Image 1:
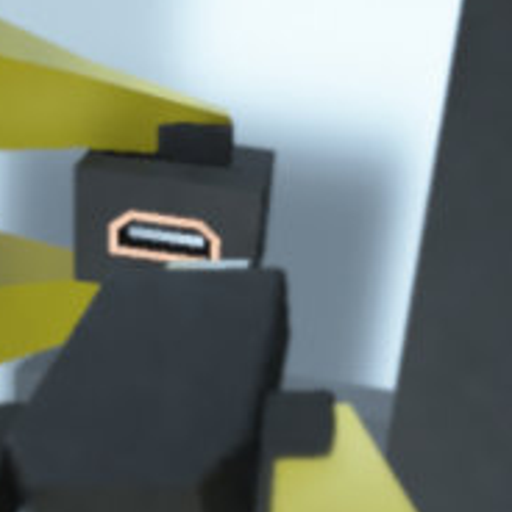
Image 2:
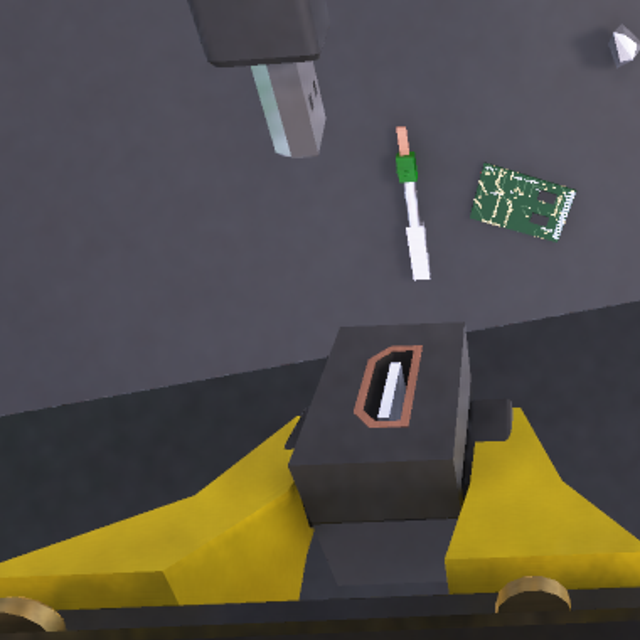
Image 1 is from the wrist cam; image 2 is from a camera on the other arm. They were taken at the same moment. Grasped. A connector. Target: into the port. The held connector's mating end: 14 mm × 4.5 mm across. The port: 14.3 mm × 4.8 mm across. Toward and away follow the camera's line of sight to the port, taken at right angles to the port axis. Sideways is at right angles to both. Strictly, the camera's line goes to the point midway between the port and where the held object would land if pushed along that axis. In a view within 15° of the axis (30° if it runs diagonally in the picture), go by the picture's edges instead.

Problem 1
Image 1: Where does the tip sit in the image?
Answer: [211, 276]
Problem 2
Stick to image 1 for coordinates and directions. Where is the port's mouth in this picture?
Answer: [164, 238]
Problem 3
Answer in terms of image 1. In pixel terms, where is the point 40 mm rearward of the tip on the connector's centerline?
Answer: [146, 446]
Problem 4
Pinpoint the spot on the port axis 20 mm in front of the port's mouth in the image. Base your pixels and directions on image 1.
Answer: [136, 290]
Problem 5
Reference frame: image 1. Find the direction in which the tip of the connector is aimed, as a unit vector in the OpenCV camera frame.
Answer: [0.04, -0.52, 0.86]
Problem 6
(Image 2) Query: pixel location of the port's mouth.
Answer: [388, 383]
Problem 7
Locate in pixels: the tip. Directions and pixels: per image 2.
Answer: [302, 139]
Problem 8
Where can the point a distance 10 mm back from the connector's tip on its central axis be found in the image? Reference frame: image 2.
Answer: [275, 34]
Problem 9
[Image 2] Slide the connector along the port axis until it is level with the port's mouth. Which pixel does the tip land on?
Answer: [354, 338]
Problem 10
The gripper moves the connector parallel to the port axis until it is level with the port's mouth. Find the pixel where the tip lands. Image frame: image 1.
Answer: [238, 207]
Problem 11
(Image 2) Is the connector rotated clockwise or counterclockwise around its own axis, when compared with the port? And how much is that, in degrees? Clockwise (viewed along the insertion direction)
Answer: counterclockwise, 10 degrees
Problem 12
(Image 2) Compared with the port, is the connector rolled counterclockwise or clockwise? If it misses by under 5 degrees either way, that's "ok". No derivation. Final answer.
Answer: counterclockwise
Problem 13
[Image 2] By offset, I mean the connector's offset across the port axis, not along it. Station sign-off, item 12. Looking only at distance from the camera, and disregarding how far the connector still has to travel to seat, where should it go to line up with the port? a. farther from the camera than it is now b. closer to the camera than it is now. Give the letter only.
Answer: b
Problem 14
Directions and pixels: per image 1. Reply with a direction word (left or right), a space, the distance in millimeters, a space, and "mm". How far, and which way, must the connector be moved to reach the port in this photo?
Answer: left 7.8 mm
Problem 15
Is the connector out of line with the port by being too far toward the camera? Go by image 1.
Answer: Yes
